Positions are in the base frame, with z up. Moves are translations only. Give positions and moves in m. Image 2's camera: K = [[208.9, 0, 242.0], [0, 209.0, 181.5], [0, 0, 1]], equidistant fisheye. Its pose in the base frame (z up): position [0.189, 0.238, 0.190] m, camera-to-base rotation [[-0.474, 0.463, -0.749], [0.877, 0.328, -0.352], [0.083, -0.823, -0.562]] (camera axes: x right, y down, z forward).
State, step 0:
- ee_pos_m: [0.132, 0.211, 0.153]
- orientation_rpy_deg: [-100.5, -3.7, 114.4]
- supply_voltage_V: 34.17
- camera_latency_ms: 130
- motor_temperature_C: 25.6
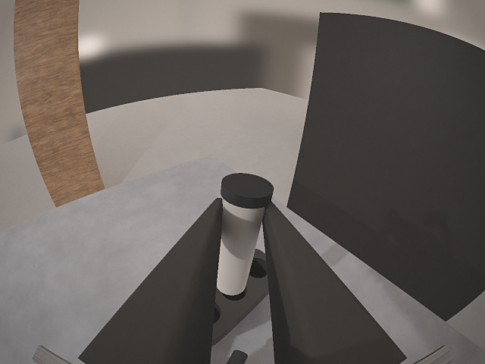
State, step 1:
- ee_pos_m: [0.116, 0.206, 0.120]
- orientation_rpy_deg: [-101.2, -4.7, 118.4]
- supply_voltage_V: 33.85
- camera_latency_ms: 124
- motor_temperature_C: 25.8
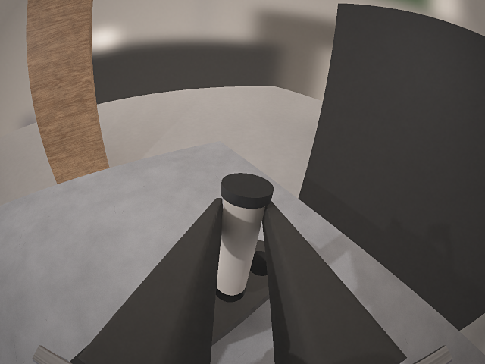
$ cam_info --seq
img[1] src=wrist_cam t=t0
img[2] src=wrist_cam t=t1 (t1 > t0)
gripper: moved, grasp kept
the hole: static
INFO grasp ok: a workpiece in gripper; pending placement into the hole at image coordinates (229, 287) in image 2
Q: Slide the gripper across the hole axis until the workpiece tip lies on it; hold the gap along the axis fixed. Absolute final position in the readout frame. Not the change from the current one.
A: [0.116, 0.206, 0.120]
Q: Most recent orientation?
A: [-101.2, -4.7, 118.4]
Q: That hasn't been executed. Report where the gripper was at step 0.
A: [0.132, 0.211, 0.153]
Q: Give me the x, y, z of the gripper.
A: [0.116, 0.206, 0.120]
